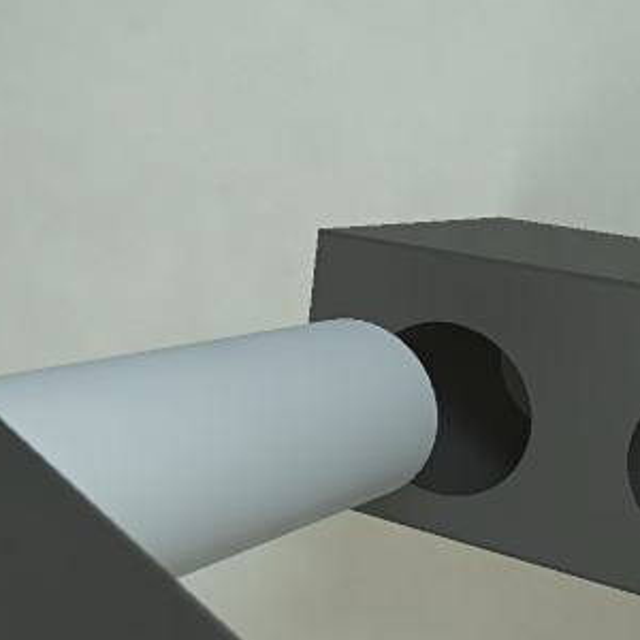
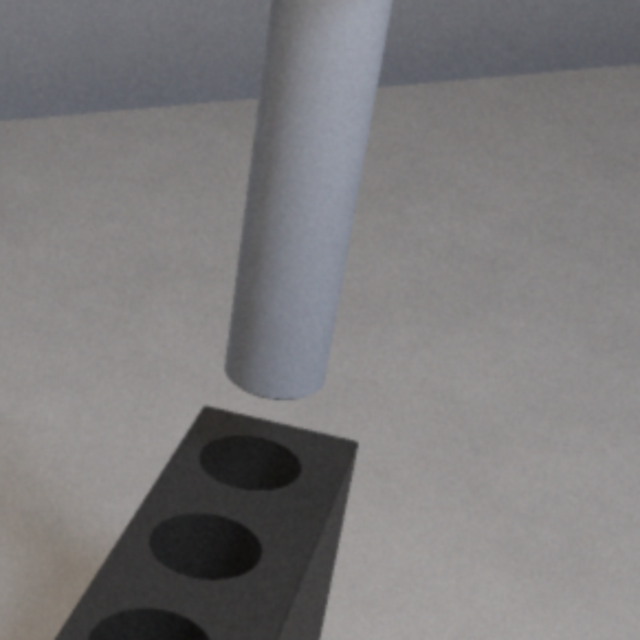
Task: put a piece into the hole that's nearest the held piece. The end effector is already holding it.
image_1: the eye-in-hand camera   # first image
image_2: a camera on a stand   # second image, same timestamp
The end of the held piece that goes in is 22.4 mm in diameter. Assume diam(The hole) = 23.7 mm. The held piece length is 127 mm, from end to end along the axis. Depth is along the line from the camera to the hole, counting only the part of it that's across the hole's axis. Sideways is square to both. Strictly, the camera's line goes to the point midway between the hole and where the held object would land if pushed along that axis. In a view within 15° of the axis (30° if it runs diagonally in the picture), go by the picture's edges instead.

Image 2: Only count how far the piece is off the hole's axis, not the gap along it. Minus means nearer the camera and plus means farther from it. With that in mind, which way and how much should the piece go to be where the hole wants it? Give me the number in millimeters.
-3.5 mm

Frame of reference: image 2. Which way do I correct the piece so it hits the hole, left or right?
left
